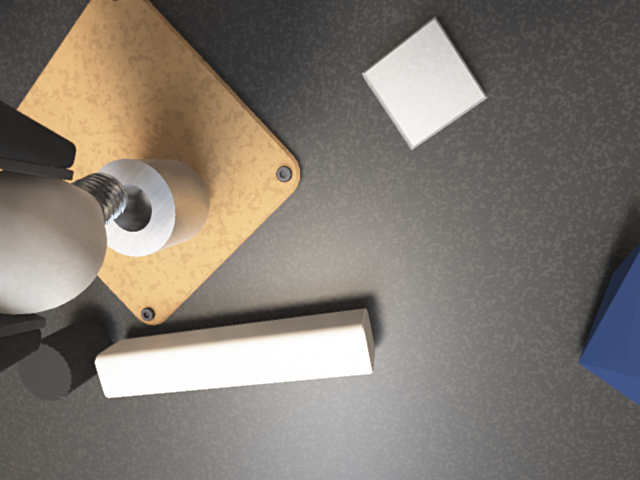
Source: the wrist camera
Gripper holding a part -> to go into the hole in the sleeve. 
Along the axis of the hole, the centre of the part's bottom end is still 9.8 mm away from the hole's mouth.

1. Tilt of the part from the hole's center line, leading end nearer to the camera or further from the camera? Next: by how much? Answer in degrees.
further, 6°

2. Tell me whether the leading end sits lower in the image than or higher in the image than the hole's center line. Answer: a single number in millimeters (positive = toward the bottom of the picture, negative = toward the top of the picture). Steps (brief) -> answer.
Leading end at (105, 194), hole at (130, 208)
Gap along the axis ≈ 9.8 mm
Pushed straight in, it lands at (130, 191)
Its miss has a component of 16.5 px toward the top of the picture
Scale that way ≈ 3.7 px/mm
Offset = 16.5 / 3.7 = 4.5 mm
=> -4.5

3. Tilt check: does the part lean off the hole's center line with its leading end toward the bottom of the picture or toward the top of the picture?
up

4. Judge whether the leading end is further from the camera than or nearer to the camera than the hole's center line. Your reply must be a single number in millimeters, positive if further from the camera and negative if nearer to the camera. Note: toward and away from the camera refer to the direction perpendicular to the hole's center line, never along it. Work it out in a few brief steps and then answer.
Leading end at (105, 194), hole at (130, 208)
Gap along the axis ≈ 9.8 mm
Pushed straight in, it lands at (130, 191)
Its miss has a component of 3.9 px nearer to the camera
Scale that way ≈ 3.21 px/mm
Offset = 3.9 / 3.21 = 1.2 mm
=> -1.2

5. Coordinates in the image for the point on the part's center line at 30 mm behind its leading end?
(16, 247)

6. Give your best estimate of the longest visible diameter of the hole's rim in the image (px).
49 px

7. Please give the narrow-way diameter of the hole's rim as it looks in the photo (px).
41 px

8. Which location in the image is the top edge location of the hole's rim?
(125, 184)

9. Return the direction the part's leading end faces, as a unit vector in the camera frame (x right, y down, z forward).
[0.04, -0.42, 0.91]

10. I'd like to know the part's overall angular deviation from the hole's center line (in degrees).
16°
